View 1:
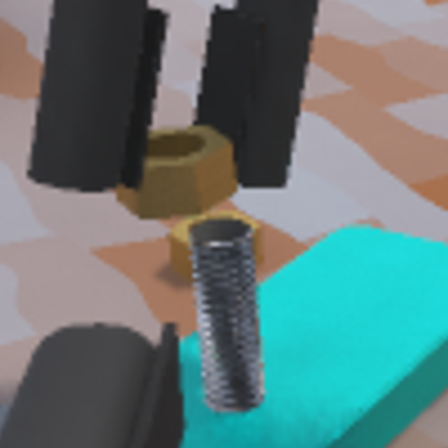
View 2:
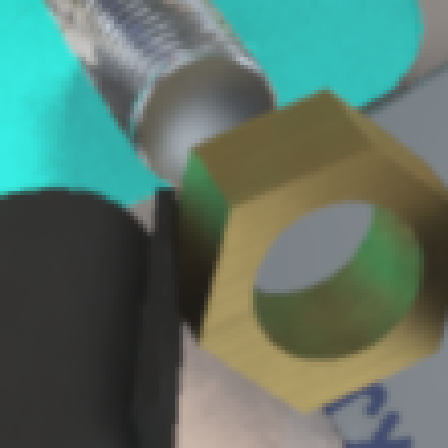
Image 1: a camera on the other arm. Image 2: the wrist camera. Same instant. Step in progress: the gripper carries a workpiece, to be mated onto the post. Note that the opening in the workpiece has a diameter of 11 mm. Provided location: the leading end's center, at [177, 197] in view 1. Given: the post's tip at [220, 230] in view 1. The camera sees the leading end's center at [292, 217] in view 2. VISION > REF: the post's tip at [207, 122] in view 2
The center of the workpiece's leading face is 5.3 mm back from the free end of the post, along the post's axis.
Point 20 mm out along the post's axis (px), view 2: [303, 261]
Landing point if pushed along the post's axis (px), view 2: [267, 182]
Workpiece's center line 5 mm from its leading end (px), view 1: [173, 167]
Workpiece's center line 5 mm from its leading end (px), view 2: [318, 254]
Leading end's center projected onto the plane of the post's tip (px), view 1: [180, 229]
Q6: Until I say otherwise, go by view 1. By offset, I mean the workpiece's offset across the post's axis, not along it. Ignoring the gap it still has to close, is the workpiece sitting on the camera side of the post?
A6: No
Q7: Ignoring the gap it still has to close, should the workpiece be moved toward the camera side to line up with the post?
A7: Yes
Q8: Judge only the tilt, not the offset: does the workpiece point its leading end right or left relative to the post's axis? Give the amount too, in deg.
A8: Right, 3°
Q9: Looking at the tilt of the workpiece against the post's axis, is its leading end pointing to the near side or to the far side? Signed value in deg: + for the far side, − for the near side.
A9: -1
